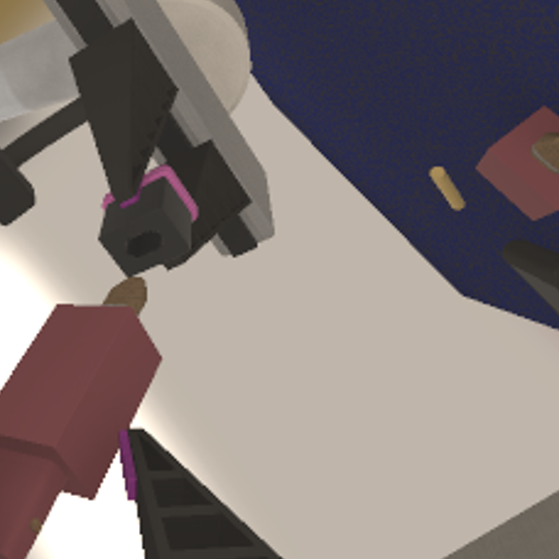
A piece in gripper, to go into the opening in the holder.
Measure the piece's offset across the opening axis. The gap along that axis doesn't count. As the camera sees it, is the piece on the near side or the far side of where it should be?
the near side

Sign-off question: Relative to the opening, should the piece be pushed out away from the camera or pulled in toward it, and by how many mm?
Out away from the camera, 2 mm

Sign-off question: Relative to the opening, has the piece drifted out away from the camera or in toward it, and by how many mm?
In toward the camera, 2 mm

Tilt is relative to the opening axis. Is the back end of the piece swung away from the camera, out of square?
Yes

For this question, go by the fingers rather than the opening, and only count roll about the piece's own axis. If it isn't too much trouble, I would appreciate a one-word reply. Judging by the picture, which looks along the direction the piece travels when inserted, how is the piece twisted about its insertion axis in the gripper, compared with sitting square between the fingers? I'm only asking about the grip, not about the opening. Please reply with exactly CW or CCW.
CCW

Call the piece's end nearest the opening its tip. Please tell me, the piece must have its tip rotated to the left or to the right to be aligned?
To the left.

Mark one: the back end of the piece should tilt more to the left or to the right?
right

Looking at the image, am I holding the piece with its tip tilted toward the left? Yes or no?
No

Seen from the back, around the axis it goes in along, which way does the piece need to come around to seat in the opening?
Counterclockwise
